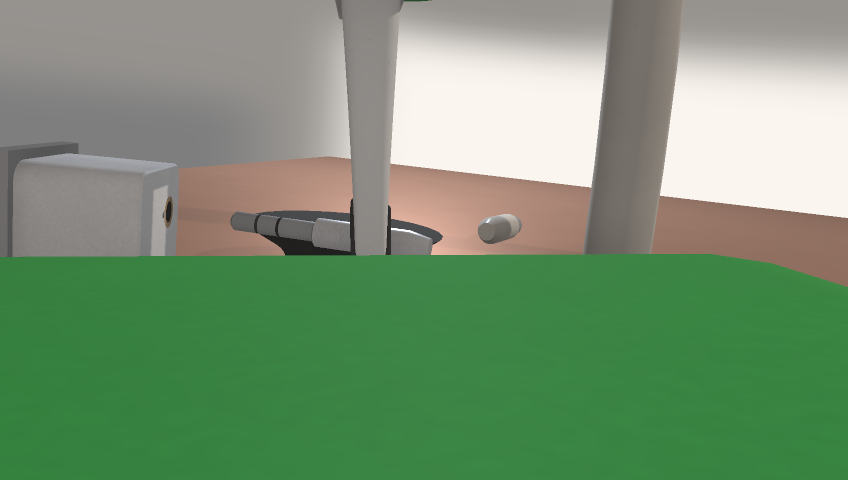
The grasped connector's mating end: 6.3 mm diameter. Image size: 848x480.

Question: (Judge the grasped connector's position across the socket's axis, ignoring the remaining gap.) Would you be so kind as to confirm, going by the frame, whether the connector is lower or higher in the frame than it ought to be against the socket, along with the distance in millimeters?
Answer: Lower, 0.9 mm
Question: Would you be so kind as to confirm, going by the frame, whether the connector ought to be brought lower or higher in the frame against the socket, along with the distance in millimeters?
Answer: Higher, 0.9 mm
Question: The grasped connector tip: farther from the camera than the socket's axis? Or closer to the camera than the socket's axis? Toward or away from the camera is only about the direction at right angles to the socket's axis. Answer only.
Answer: farther
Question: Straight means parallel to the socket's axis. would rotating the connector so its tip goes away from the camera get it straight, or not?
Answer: no
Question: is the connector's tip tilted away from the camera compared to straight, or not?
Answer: yes
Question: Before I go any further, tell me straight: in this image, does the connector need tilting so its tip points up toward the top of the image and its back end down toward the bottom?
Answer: No
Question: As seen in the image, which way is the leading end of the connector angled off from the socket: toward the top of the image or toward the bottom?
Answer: top
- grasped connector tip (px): (233,220)
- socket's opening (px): (168,211)
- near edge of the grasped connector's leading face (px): (230,220)
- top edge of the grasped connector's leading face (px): (234,213)
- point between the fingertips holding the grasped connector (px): (370,251)
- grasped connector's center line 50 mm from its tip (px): (376,240)
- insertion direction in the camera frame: [-0.99, -0.09, -0.11]
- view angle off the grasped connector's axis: 62 degrees
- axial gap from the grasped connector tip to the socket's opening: 20.2 mm
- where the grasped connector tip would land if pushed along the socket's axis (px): (171,214)
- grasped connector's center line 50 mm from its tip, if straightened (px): (383,233)
